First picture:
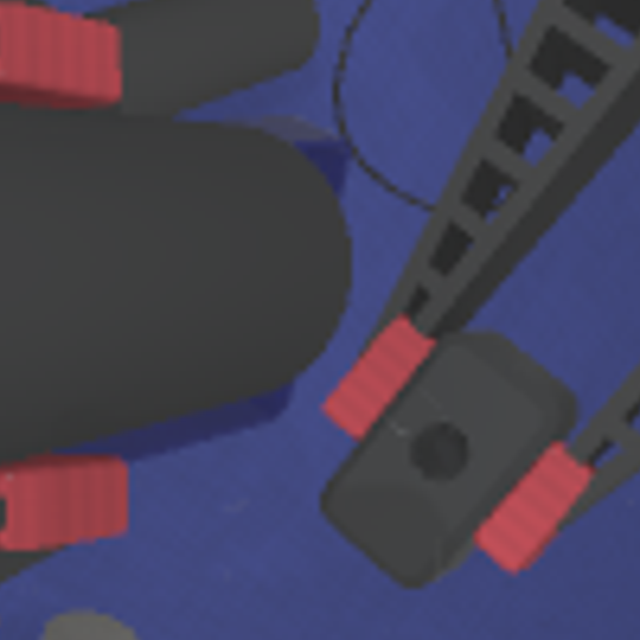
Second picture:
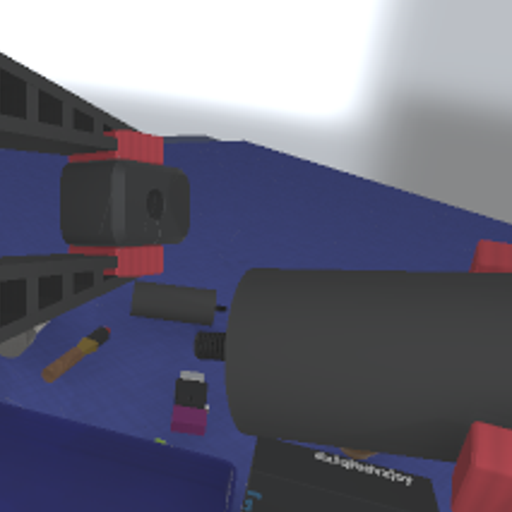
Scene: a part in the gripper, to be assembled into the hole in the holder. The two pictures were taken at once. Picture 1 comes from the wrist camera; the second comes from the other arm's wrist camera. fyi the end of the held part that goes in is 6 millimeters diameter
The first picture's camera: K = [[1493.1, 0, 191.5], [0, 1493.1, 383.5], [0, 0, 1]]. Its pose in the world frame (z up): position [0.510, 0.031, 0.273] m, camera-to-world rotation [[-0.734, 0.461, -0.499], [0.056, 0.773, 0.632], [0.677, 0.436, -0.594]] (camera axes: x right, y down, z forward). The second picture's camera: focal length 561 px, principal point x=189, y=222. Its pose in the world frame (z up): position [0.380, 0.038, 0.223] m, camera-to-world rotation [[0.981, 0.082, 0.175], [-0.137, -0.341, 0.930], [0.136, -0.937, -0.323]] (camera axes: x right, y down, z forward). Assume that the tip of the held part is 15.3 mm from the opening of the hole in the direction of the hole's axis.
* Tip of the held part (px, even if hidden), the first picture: x=263, y=259
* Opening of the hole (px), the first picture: x=439, y=451
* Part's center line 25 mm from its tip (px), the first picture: x=172, y=267
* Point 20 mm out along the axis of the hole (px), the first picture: x=393, y=465
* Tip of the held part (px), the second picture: x=198, y=344
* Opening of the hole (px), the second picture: x=156, y=204
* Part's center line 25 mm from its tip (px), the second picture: x=320, y=354
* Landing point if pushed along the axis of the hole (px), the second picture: x=137, y=337
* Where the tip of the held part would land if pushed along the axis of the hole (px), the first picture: x=306, y=263

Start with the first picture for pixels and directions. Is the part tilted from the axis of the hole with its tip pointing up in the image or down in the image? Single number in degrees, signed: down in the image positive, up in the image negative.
-3.8

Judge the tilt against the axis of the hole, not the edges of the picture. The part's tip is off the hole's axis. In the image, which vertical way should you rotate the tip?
Down

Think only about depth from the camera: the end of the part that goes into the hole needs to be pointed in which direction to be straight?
Away from the camera

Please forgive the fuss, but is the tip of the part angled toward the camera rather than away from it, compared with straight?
Yes

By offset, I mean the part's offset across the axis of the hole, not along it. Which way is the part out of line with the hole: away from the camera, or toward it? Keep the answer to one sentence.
It is out of line away from the camera.

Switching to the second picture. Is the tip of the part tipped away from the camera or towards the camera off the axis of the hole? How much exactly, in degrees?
3.8° towards

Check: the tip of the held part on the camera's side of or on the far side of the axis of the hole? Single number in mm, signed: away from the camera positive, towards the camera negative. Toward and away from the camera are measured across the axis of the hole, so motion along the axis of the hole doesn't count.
-5

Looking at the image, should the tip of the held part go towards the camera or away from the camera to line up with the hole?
Away

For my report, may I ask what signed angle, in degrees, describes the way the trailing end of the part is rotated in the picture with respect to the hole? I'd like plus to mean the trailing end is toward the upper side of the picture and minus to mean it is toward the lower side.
+1.7°

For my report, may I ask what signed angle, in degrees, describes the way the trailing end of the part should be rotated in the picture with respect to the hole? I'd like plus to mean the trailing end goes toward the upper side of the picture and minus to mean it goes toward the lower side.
-1.7°
